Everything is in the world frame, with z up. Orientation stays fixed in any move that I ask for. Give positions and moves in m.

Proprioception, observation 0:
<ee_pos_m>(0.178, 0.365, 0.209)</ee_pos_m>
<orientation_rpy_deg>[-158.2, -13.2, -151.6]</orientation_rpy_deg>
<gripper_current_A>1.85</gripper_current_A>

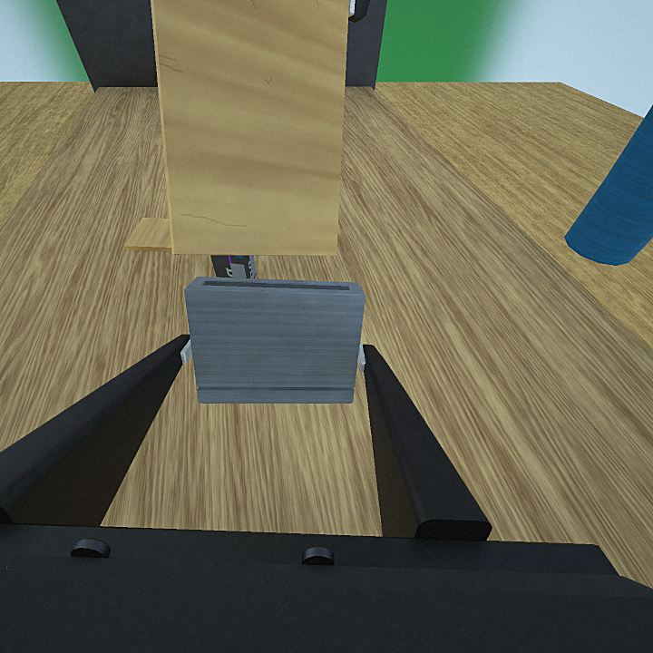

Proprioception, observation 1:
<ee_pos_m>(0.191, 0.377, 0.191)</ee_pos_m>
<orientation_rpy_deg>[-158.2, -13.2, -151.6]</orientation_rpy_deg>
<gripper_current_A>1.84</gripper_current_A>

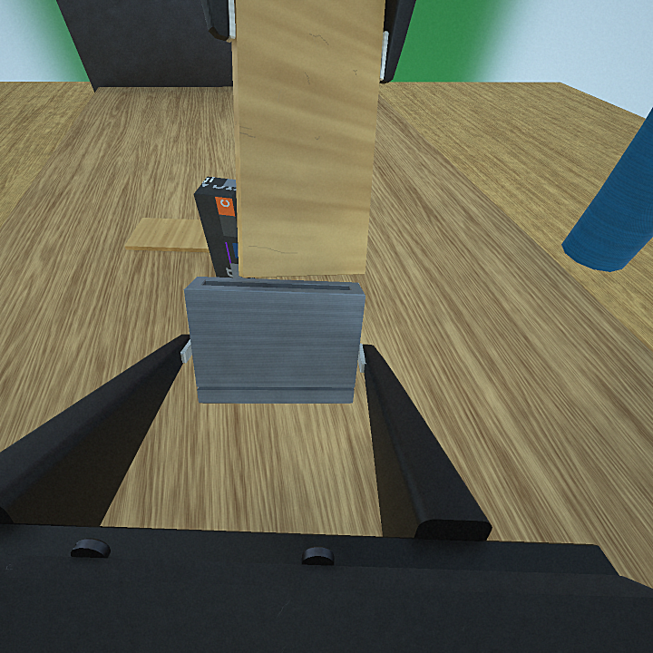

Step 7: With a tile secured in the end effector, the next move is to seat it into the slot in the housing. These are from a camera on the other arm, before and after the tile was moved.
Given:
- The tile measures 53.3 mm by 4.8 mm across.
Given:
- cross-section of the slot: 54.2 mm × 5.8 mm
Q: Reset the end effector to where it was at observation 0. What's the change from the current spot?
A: (-0.013, -0.012, 0.018)
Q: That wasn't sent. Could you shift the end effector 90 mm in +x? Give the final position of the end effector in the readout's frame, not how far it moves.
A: (0.281, 0.377, 0.191)
